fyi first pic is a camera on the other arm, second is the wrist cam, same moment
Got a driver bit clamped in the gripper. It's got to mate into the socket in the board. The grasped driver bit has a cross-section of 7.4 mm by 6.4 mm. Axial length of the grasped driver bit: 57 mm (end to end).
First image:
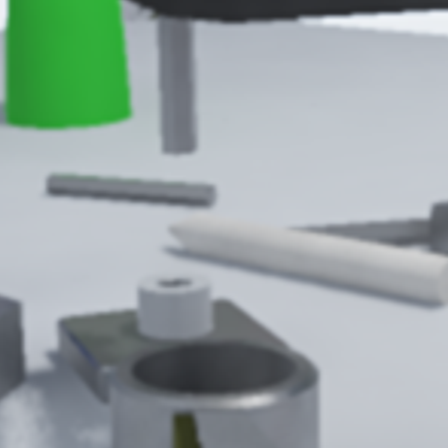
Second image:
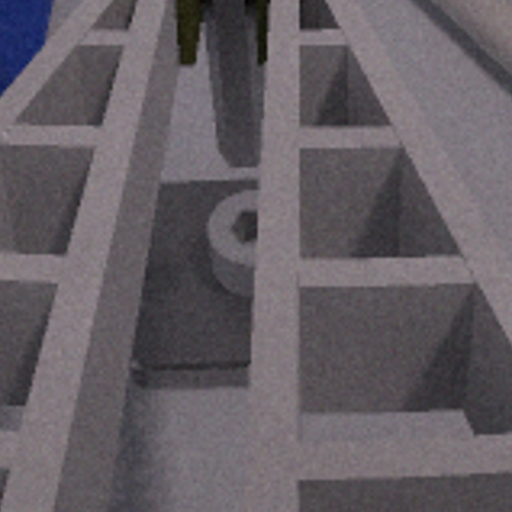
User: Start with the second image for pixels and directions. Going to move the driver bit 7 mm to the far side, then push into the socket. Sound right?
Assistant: Not yet. Roll the driver bit 3° counterclockwise, as seen from its top. Then make that move, and guide it straight in.
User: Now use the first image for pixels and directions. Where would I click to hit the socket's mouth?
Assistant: (173, 282)
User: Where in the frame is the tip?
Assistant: (179, 152)
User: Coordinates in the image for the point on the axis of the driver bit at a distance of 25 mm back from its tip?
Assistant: (175, 24)
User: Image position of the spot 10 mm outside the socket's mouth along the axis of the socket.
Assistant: (172, 234)
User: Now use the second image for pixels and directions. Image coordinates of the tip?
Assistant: (244, 151)
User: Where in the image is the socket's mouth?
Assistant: (254, 226)
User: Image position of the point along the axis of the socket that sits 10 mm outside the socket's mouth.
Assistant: (251, 189)
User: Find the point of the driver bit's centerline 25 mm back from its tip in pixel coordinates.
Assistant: (233, 24)
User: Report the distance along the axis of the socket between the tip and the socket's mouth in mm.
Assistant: 28 mm
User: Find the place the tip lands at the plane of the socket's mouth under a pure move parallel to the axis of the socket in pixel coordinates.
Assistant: (255, 263)
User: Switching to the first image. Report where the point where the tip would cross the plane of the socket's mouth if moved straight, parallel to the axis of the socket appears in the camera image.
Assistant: (184, 291)
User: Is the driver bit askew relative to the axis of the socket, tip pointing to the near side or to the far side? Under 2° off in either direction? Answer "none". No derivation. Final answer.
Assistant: none
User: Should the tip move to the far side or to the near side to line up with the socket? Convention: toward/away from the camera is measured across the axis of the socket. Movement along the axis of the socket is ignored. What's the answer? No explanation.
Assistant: Far side
